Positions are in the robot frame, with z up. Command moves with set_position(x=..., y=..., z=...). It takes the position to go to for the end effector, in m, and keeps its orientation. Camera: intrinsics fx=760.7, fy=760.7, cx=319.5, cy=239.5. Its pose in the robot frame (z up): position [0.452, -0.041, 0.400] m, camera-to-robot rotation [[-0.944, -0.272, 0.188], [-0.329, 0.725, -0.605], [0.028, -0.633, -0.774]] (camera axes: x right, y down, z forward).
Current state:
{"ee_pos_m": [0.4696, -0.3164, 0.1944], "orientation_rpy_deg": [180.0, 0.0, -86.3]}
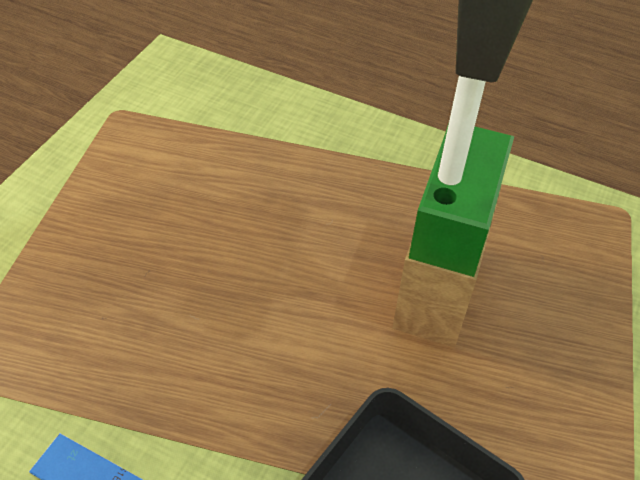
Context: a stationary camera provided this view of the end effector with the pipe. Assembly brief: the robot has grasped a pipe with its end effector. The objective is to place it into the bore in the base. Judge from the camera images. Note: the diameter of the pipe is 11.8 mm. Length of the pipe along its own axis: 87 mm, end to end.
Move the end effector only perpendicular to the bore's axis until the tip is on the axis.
set_position(x=0.4697, y=-0.3164, z=0.1944)
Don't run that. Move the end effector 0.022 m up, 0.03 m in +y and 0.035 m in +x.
set_position(x=0.5046, y=-0.2864, z=0.2164)
